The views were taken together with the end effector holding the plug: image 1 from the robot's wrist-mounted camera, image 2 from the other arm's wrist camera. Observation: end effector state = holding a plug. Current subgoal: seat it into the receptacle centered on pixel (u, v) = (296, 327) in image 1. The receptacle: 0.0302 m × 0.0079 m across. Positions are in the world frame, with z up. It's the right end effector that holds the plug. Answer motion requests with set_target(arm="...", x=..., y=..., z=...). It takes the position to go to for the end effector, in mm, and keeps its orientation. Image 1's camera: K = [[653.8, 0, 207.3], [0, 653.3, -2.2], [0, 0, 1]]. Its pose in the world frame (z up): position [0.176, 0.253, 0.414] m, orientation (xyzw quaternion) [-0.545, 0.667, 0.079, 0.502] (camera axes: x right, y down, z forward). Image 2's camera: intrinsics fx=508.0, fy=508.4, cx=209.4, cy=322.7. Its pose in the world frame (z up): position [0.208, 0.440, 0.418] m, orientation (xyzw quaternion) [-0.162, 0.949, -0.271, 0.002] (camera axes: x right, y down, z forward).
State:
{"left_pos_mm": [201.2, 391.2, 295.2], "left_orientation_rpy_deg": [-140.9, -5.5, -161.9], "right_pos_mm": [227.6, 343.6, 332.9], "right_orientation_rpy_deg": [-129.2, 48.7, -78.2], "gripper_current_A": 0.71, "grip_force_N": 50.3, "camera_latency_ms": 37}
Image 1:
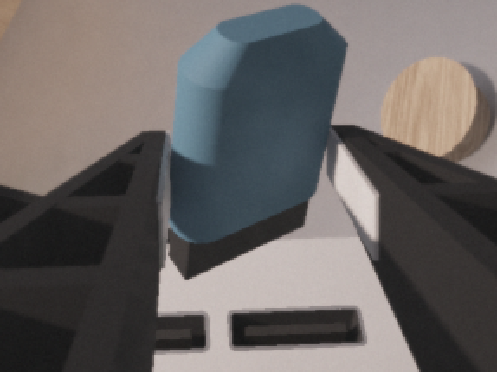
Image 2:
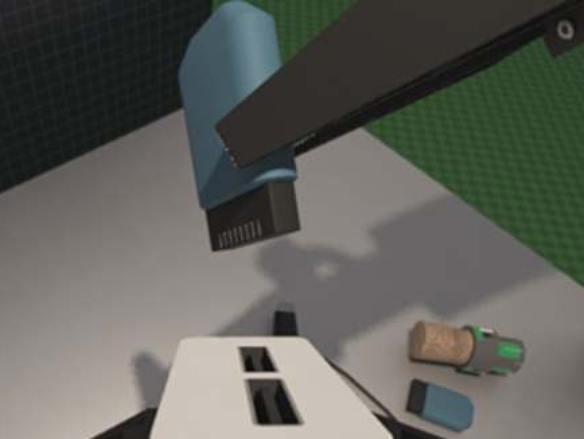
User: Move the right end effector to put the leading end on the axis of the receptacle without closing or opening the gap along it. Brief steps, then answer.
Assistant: Now at [227.6, 343.6, 332.9]
Move by [-0.3, -9.6, -10.2]
x: 227.6 - 0.3 = 227.3
y: 343.6 - 9.6 = 334.0
z: 332.9 - 10.2 = 322.7
So: set_target(arm="right", x=227.3, y=334.0, z=322.7)
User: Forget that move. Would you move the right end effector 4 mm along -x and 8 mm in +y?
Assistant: set_target(arm="right", x=223.6, y=351.6, z=332.9)
